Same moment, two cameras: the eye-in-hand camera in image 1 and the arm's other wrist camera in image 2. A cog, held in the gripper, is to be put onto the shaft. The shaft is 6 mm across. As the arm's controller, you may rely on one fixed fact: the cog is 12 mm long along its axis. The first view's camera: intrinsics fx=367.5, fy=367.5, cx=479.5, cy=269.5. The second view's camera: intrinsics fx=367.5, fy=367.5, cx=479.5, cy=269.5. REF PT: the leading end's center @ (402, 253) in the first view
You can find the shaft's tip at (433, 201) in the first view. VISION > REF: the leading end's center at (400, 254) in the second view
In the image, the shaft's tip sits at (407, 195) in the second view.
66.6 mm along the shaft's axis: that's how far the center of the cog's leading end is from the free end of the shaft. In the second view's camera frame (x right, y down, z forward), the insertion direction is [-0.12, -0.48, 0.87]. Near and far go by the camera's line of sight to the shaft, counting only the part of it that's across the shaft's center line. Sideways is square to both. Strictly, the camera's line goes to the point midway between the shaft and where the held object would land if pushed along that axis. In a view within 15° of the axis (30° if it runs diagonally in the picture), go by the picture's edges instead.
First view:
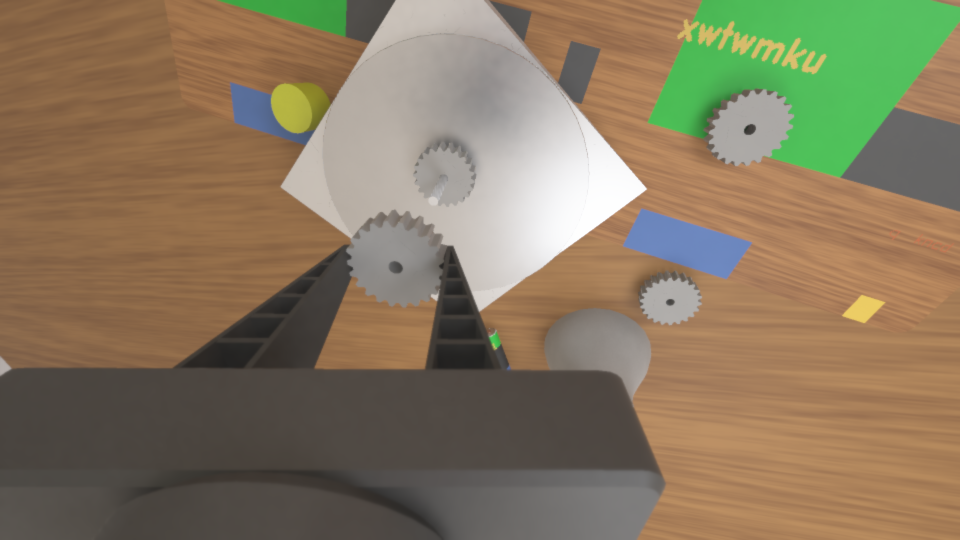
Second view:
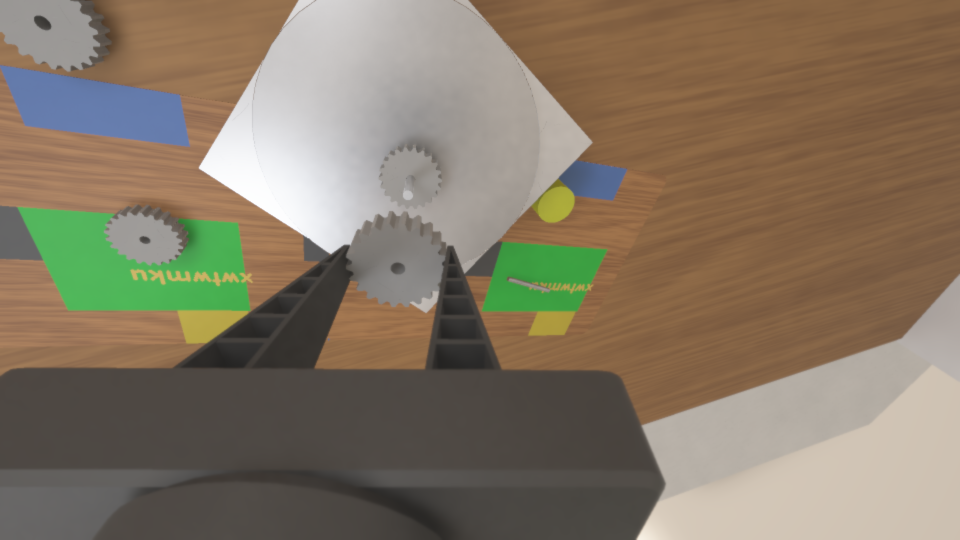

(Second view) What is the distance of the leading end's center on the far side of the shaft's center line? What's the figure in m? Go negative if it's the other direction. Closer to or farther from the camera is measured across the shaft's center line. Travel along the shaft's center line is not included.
+0.0060
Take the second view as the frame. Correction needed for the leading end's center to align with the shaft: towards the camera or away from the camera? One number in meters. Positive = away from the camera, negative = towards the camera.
-0.0060
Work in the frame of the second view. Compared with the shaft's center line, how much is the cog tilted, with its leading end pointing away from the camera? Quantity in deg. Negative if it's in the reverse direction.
-5
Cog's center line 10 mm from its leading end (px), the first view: (396, 265)
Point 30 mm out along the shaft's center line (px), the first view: (421, 225)
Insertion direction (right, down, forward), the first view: [0.10, -0.59, 0.80]
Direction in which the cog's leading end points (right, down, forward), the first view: [0.07, -0.52, 0.85]
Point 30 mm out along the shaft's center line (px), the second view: (404, 212)
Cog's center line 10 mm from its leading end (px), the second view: (398, 266)
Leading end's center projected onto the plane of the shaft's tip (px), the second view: (408, 205)
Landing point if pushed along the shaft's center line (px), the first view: (433, 191)
